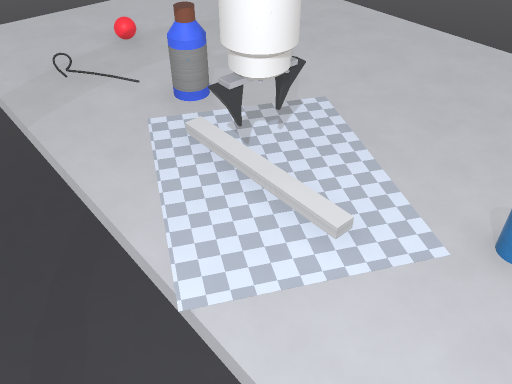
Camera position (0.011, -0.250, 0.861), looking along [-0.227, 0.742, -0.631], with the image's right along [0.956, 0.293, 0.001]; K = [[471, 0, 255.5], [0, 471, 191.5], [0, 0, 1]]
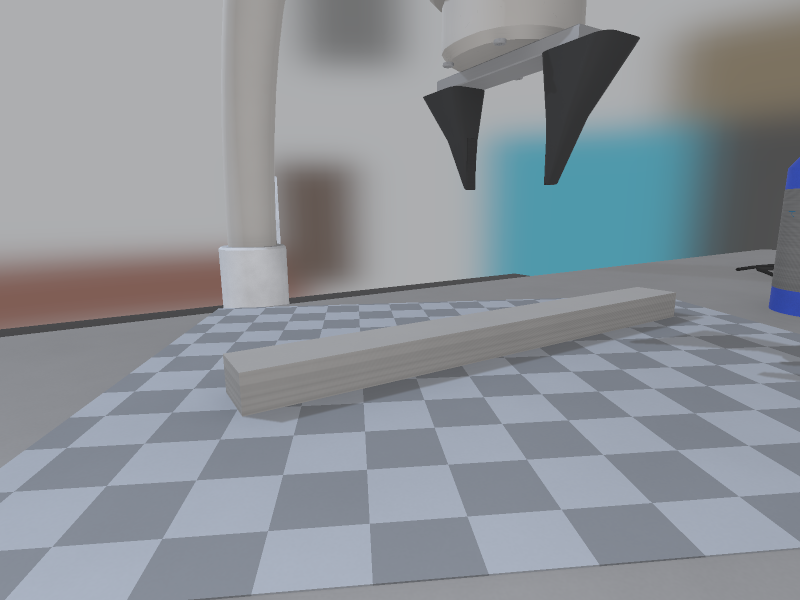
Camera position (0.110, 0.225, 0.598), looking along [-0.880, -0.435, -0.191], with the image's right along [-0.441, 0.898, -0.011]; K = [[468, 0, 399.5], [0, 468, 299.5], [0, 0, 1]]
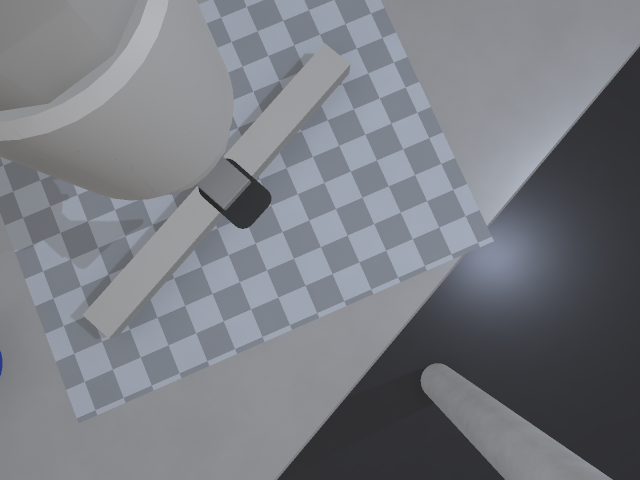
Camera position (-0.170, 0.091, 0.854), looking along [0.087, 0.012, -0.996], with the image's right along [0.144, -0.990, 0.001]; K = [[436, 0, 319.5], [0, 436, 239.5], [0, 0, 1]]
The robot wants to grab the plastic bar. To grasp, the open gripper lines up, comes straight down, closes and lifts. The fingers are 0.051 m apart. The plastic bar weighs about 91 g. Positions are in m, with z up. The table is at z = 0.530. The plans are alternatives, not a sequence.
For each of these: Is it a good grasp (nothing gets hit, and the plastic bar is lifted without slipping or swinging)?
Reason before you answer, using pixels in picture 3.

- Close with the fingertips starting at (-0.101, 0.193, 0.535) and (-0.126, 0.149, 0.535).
Open fingertips: (197, 167) and (251, 208)
Their height above the table: 0.005 m
Way in: clear.
The fingers overlap it by 0.010 m from their tips.
Width at the pads: 0.025 m
Once gripped, the pads press on it head-on.
Weight: about 91 g
Center of mass: (222, 188), 0.002 m horizontally from the middle of where it's gripped
The pads can hold that.
Answer: Yes.

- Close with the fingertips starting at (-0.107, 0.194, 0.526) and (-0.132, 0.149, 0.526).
Open fingertips: (199, 176) and (251, 217)
Their height above the table: -0.004 m
Way in: a finger hits the table at (199, 172).
Answer: No.
